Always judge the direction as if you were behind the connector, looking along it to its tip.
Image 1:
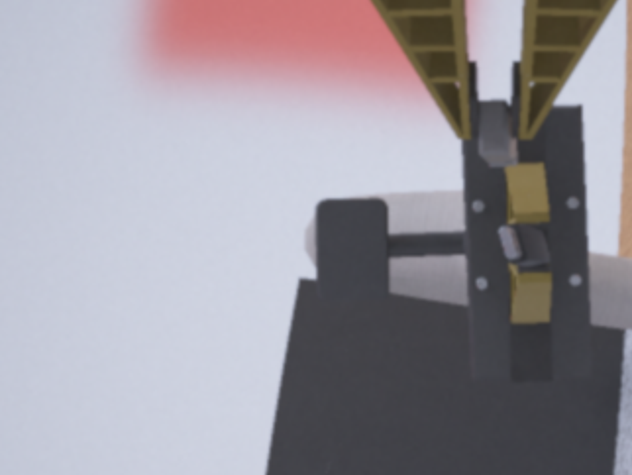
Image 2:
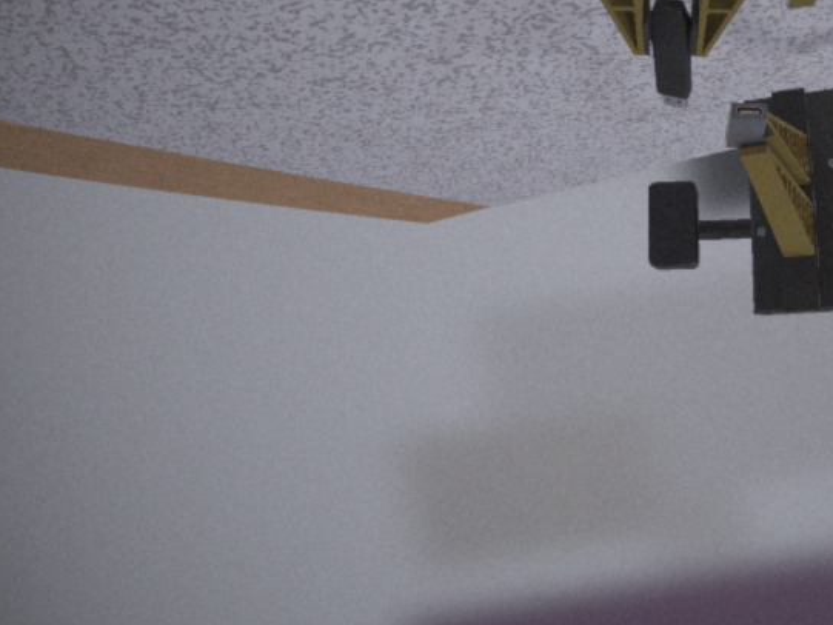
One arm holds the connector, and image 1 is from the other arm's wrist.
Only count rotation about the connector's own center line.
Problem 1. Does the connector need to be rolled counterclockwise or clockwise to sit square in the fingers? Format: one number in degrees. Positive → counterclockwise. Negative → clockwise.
15
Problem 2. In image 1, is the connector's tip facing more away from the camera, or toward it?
Toward
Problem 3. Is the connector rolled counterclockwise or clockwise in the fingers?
Clockwise
